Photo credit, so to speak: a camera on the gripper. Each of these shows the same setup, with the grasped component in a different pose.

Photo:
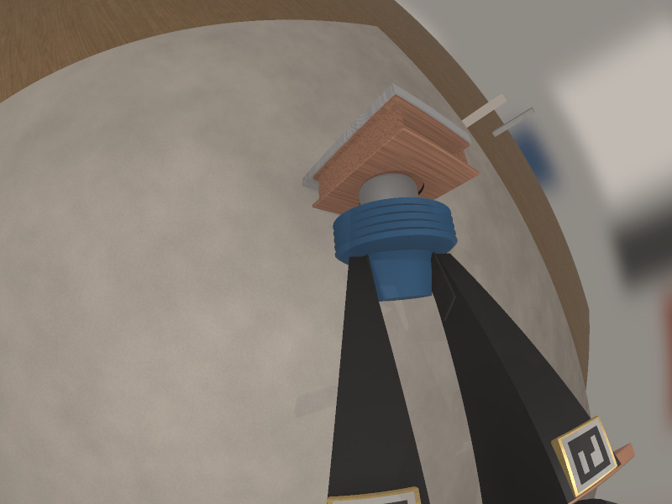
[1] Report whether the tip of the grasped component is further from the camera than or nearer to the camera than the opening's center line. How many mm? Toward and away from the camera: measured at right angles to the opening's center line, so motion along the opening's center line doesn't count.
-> Nearer, 2.1 mm
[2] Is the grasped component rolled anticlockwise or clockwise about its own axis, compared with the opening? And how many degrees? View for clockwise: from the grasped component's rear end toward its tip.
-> Anticlockwise, 30 deg
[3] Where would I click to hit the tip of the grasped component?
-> (387, 188)
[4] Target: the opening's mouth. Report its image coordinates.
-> (392, 189)
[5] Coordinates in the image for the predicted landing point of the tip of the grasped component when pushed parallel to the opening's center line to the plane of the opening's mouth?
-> (387, 187)
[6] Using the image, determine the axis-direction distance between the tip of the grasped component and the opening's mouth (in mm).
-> 0.7 mm

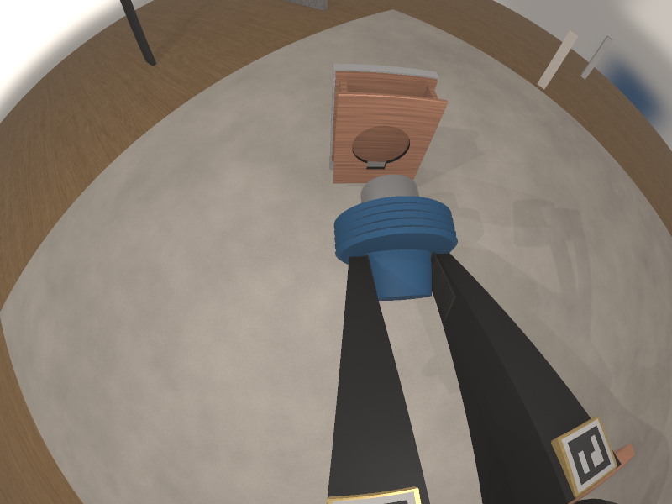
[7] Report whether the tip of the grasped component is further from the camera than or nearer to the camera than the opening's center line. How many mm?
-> 0.0 mm
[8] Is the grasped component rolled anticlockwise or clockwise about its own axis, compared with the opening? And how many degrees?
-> 0 deg
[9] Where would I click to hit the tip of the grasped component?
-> (388, 190)
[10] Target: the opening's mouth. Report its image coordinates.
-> (381, 146)
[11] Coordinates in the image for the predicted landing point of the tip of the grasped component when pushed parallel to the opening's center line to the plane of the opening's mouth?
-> (381, 146)
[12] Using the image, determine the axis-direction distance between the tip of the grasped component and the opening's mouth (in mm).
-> 28.8 mm

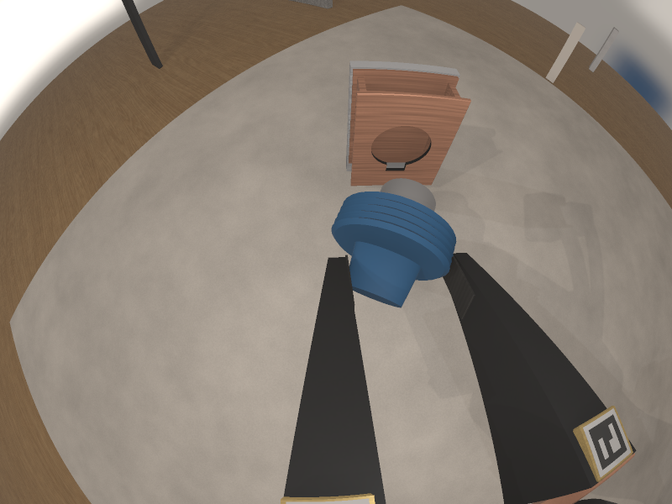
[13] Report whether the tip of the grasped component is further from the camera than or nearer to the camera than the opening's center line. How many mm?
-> Further, 6.0 mm
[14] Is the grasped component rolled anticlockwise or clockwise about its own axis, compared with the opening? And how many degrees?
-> Clockwise, 3 deg
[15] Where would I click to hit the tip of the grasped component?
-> (408, 196)
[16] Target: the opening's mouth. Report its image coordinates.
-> (401, 147)
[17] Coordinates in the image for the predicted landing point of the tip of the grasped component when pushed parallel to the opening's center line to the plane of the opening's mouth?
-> (400, 155)
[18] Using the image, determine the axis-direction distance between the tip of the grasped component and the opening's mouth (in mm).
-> 26.5 mm

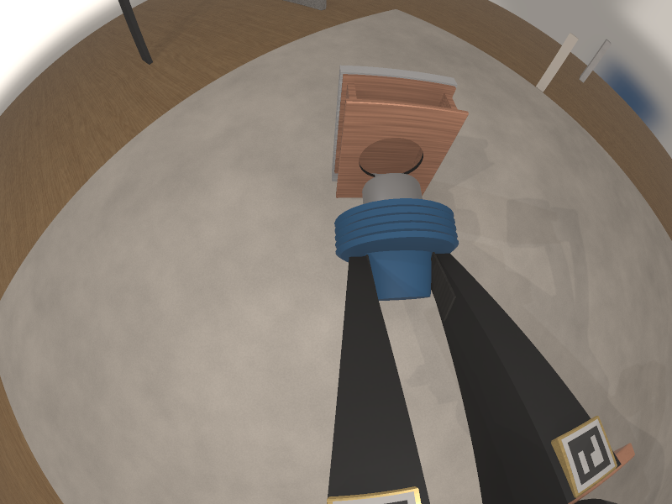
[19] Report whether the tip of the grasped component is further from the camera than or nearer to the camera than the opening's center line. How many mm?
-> Further, 5.1 mm
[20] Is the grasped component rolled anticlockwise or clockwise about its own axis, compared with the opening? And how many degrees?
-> Anticlockwise, 1 deg
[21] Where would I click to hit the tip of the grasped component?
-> (391, 187)
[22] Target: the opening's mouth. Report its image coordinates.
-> (391, 160)
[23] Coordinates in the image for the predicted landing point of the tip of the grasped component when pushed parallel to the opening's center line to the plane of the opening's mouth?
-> (387, 167)
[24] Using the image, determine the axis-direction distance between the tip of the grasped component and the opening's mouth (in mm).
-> 12.6 mm

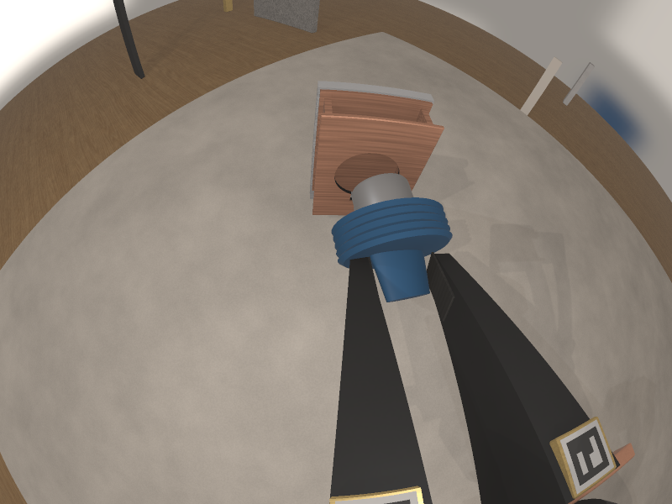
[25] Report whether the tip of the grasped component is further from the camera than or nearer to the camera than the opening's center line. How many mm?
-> Further, 1.5 mm
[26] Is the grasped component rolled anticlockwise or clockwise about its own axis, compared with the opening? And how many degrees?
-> Clockwise, 21 deg
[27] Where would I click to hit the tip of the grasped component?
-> (379, 188)
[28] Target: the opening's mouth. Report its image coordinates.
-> (367, 176)
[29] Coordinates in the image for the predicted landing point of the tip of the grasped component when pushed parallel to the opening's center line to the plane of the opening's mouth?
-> (377, 176)
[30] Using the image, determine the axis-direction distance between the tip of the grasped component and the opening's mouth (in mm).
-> 7.6 mm

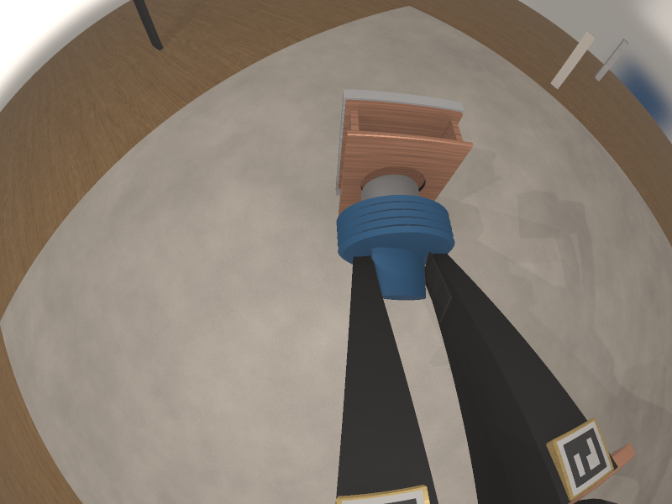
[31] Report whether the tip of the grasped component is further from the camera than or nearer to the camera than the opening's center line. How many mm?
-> Further, 1.4 mm
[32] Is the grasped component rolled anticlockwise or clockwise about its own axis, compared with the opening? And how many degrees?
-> Clockwise, 27 deg
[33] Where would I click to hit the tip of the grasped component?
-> (389, 190)
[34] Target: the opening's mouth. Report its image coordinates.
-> (393, 185)
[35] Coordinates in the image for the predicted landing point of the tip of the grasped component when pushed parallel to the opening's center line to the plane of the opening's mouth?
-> (389, 186)
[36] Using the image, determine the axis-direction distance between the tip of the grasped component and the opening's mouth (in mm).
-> 2.1 mm
